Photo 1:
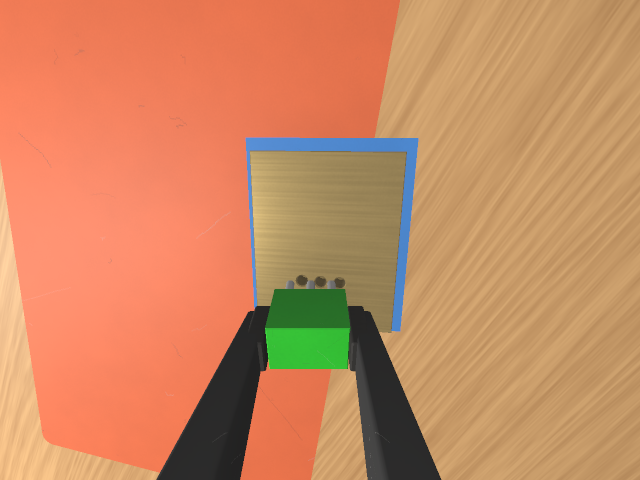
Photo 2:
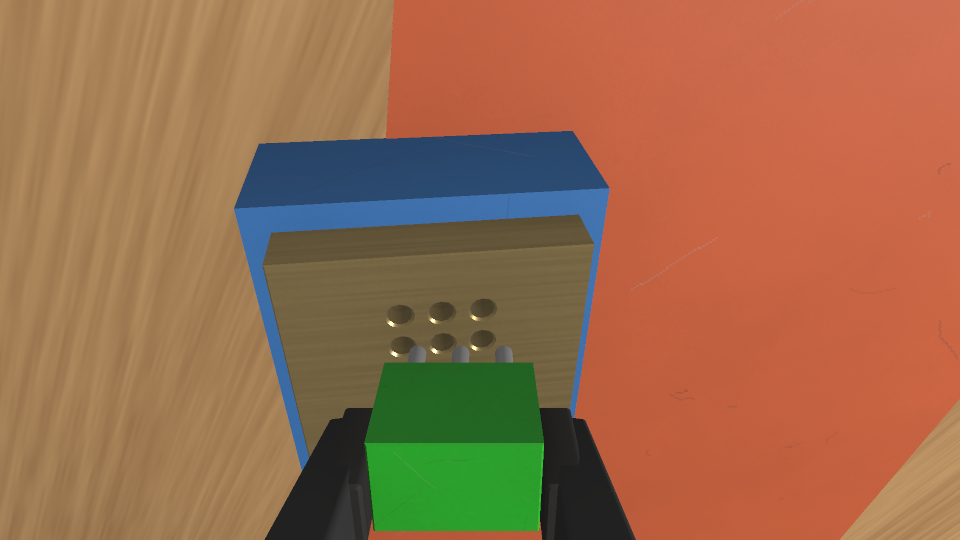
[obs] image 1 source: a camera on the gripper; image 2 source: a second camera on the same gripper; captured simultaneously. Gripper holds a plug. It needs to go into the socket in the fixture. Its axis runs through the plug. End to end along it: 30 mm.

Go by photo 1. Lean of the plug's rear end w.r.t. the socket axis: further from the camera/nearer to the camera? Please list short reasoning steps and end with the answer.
Tip at (310, 292)
20 mm back along its center line: (309, 327)
If it were straight, that would be at (301, 317)
The difference has a component of 7.1 px further from the camera
At about 2.63 px/mm, that's 7.1 / 2.63 = 2.7 mm
Its rear end leans asin(2.7 / 20) = 8° that way, so its tip points nearer to the camera
Answer: further
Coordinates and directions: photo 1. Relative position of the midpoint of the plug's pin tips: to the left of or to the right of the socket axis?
left
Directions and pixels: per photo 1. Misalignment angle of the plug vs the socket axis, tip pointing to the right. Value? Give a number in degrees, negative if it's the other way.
-10
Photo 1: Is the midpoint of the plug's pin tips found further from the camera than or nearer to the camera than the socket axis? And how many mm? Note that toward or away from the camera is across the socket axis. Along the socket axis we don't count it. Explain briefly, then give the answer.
Photo 1: tip at (310, 292), socket at (320, 290)
Photo 2: tip at (461, 370), socket at (442, 328)
Let g be the gap along the axis, d the offset away from photo 1's camera, and s the offset to the right in photo 1
s ≈ -3.6 mm
In photo 1 it looks 1.6 mm out along the axis: 0.44 g + 0.9 d + 0.03 s = 1.6
In photo 2 it looks 8.3 mm out along the axis: 0.66 g - 0.7 d - 0.27 s = 8.3
Solving: g = 8.6 mm, d = -2.3 mm
Answer: nearer, 2.3 mm
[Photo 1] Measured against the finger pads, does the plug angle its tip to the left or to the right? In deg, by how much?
0 deg
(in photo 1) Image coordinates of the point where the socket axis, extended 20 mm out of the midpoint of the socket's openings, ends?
(313, 314)
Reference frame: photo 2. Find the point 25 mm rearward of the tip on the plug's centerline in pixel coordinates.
(456, 466)
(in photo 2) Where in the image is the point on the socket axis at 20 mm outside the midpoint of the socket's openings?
(451, 406)
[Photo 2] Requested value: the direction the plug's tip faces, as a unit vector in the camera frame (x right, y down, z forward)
[0.00, -0.43, 0.90]
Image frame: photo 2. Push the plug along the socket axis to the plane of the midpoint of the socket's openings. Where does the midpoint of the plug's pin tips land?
(456, 339)
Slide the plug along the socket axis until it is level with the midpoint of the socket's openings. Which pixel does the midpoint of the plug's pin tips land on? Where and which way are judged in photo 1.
(314, 283)
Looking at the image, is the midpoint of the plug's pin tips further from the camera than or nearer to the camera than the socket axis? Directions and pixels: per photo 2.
further
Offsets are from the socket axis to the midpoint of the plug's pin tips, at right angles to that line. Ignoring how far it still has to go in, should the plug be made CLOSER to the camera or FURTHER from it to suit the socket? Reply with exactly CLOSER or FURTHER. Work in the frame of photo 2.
CLOSER
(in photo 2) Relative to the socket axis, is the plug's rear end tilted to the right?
no
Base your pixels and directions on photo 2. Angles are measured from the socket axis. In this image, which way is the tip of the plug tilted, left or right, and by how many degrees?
Right, 7 degrees
